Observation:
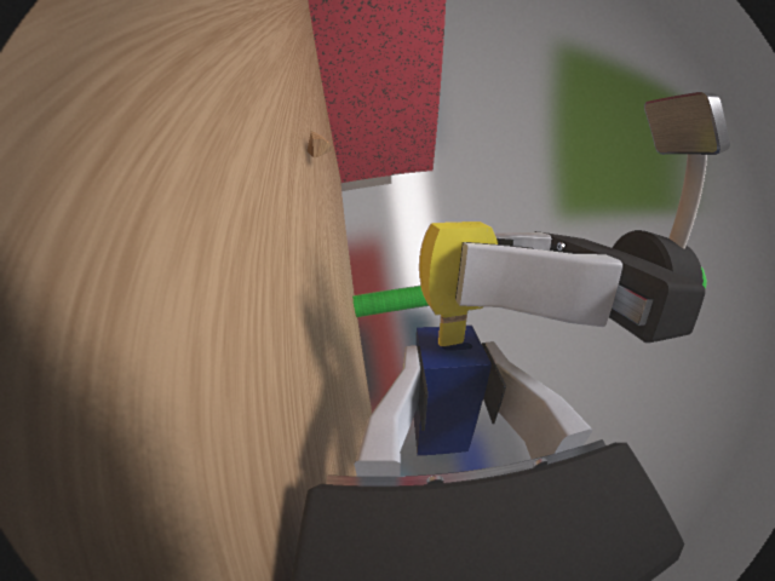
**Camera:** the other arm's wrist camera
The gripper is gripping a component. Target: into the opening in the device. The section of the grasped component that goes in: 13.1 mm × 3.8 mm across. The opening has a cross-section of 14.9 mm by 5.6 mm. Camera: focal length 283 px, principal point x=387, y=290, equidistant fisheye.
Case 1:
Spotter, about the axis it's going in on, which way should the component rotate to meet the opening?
Clockwise

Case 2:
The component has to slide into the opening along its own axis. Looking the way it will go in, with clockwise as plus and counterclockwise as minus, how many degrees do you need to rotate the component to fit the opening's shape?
+11°

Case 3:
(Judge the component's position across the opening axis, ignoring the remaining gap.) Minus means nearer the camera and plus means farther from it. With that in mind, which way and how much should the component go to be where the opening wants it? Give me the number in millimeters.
-2.4 mm

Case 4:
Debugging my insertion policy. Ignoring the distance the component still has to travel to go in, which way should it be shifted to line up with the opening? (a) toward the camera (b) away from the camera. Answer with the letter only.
a

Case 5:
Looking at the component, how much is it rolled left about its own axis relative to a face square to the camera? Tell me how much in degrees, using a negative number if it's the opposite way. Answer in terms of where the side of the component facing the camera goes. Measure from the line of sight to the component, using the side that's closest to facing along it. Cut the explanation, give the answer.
-26

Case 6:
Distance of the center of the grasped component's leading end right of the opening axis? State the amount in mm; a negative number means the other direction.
-3.3

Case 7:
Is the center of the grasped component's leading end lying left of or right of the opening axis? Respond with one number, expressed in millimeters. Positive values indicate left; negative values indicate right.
+3.3

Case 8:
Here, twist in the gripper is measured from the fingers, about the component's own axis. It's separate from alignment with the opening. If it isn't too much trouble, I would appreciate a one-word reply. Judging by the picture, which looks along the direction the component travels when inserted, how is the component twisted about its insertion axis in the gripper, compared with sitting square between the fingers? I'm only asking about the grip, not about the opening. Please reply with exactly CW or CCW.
CCW

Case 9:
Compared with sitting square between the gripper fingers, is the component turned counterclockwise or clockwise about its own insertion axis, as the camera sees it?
Counterclockwise

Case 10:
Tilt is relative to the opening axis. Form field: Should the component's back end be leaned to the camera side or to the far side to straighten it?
The back end should be leaned 3° to the far side.
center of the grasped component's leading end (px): x=451, y=342
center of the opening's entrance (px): x=457, y=346
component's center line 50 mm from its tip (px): x=460, y=242
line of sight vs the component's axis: 53 degrees
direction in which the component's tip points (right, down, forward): [0.03, 0.89, 0.45]

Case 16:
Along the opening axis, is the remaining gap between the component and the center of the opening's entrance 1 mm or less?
yes
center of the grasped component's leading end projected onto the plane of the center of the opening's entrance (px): x=451, y=343
